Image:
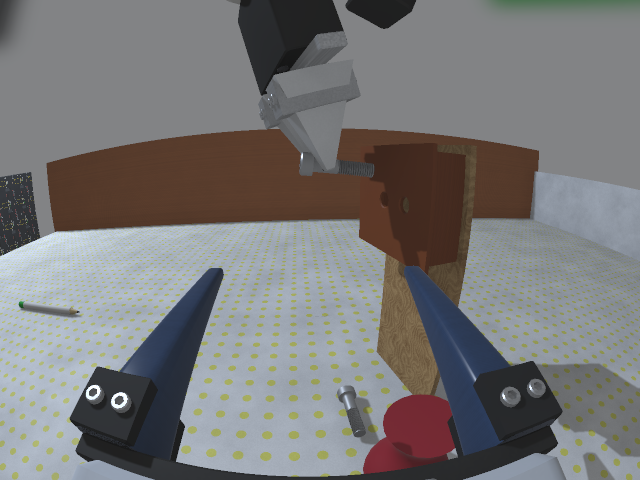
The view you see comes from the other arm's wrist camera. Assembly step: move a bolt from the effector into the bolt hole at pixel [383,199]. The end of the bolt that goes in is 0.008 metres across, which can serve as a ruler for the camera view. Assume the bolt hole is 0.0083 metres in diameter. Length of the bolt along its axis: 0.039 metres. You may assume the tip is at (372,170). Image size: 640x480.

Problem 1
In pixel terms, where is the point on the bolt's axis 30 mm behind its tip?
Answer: (317,164)
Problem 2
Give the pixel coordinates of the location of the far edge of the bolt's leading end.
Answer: (370,171)
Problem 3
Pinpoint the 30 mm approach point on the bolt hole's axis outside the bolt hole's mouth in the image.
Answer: (333,201)
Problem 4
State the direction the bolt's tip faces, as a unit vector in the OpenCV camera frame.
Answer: [0.99, 0.06, 0.13]
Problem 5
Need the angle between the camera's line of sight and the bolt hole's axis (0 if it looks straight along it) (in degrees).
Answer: 59 degrees
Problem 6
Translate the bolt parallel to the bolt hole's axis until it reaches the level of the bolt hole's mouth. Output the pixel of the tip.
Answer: (383,170)
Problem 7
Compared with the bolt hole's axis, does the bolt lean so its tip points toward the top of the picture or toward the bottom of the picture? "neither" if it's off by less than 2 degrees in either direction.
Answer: Down
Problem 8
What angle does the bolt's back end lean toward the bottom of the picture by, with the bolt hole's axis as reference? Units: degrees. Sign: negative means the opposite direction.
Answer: -7
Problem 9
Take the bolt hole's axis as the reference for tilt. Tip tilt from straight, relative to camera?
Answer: 11° toward the camera.
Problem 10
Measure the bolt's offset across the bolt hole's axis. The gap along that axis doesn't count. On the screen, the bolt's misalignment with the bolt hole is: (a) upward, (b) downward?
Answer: (a) upward
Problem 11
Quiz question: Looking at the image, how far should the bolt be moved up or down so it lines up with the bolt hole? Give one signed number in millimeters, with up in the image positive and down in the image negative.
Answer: -16.2 mm
